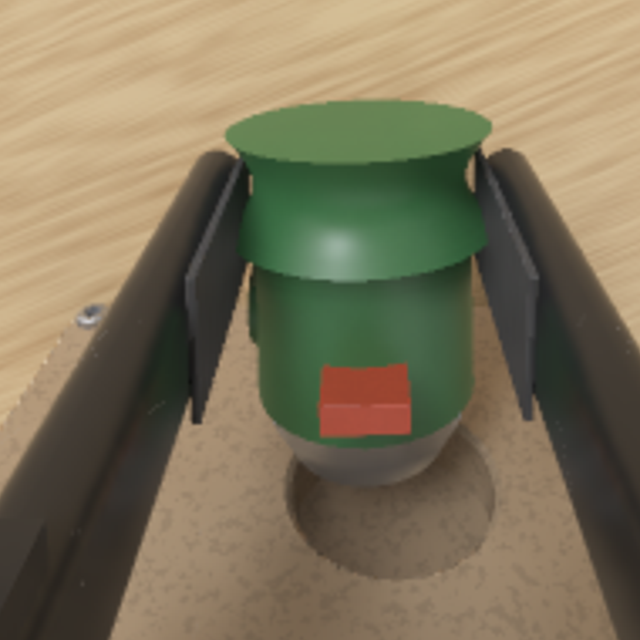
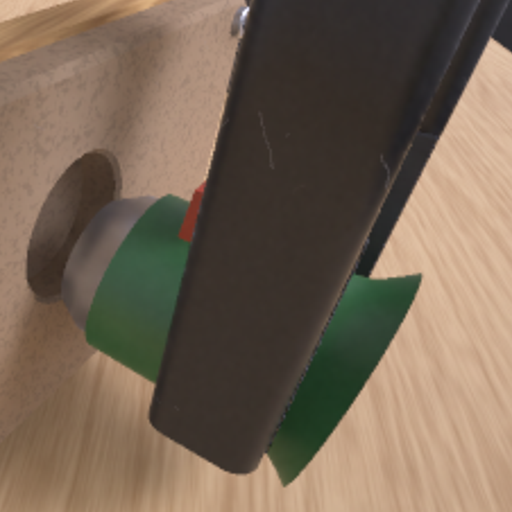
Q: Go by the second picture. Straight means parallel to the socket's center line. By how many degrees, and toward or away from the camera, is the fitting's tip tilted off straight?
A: 5 degrees, toward the camera.
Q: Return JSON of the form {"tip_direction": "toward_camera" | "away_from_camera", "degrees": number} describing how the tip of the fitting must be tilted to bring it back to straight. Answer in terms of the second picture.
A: {"tip_direction": "away_from_camera", "degrees": 5}
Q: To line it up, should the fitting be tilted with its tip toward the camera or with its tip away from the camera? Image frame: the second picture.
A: Tilt it 5° with its tip away from the camera.
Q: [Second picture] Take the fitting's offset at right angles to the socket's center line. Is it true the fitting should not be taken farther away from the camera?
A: Yes
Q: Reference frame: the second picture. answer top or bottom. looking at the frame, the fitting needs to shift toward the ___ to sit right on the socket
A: top
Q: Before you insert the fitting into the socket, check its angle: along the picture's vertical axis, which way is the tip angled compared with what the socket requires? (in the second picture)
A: Up
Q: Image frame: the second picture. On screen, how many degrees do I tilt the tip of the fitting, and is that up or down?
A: 4°, down
